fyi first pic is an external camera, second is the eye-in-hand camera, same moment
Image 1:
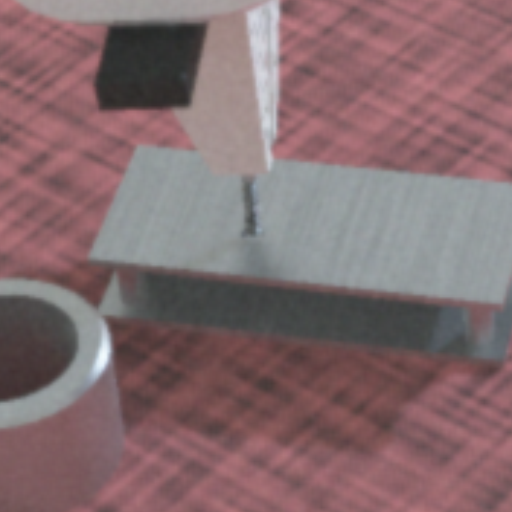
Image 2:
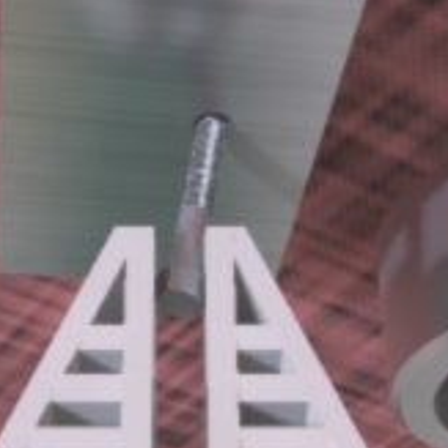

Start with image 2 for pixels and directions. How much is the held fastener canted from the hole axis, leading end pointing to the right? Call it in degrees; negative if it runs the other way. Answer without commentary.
9.0

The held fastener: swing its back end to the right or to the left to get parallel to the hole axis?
right

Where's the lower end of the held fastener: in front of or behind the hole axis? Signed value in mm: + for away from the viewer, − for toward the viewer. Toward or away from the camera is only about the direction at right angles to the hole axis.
-0.3
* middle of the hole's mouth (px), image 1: (252, 234)
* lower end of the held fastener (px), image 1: (253, 232)
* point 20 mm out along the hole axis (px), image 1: (243, 147)
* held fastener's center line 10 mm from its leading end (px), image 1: (249, 185)
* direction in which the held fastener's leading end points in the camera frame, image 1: [0.05, 0.82, 0.57]
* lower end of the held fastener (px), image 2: (212, 127)
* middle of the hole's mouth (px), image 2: (212, 127)
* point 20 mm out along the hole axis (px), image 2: (214, 288)
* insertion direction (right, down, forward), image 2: [0.00, -0.83, 0.56]
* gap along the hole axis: 0.4 mm
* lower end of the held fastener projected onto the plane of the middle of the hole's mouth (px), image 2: (212, 125)
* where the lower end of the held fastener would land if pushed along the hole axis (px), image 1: (253, 234)
